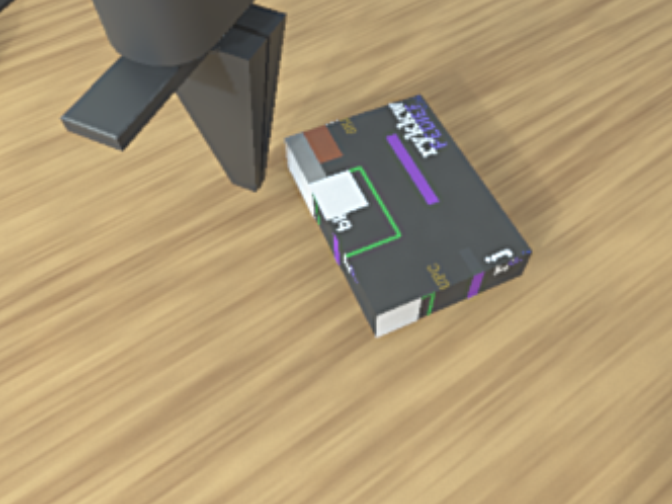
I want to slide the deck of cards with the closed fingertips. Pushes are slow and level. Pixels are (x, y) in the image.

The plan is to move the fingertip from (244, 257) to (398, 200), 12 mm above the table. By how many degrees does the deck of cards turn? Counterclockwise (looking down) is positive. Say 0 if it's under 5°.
0
